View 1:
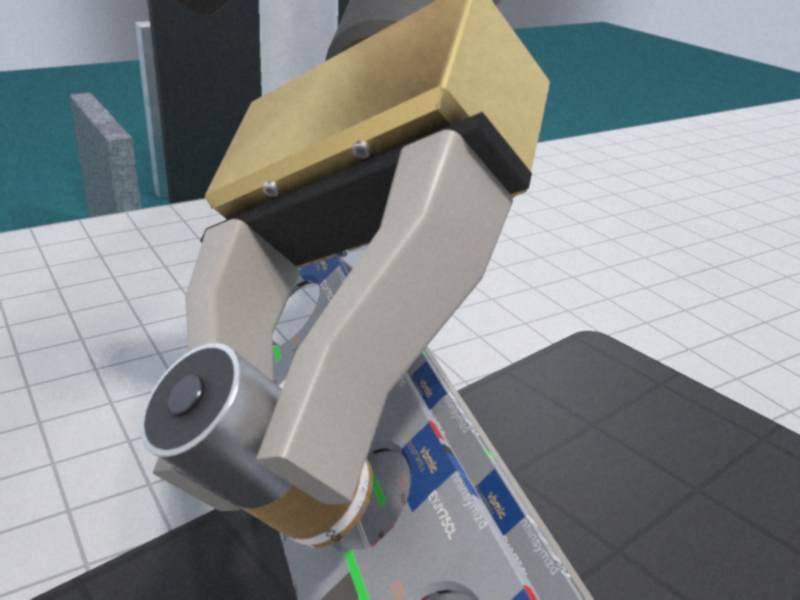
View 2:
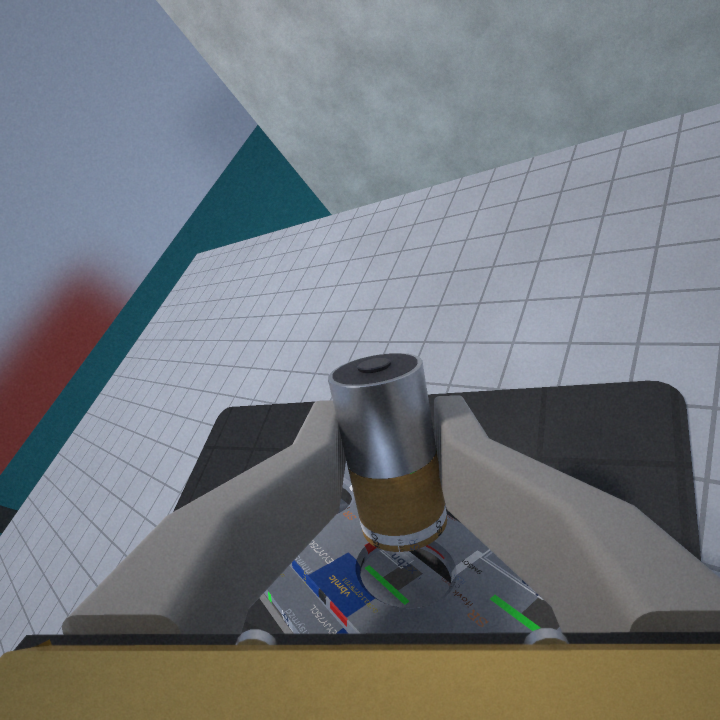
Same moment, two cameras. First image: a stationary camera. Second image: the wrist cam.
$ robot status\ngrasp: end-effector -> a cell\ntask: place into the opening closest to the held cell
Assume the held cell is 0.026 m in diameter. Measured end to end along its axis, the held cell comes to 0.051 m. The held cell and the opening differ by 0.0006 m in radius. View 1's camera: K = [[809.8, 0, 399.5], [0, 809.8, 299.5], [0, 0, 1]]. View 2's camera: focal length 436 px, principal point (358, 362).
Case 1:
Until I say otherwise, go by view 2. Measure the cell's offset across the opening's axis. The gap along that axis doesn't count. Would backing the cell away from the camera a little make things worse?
Yes

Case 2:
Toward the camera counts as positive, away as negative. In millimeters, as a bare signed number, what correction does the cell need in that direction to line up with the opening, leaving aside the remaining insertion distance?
5.2

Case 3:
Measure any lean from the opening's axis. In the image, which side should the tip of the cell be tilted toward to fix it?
Left
